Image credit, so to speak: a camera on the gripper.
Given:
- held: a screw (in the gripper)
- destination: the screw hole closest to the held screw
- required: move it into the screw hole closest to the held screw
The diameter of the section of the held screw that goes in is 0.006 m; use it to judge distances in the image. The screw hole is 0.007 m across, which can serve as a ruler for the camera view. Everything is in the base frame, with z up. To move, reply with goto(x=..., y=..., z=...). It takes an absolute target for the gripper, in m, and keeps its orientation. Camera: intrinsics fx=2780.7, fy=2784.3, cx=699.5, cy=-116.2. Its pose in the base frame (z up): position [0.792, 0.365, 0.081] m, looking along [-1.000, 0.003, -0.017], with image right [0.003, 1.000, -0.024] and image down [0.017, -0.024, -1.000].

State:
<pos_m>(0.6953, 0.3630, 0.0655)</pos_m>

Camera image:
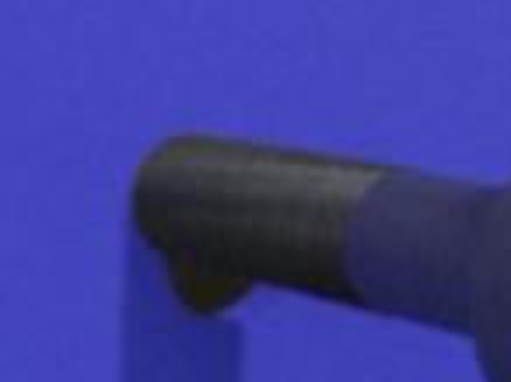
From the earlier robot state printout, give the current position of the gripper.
(0.6953, 0.3630, 0.0655)

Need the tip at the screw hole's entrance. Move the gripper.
goto(x=0.6939, y=0.3648, z=0.0628)
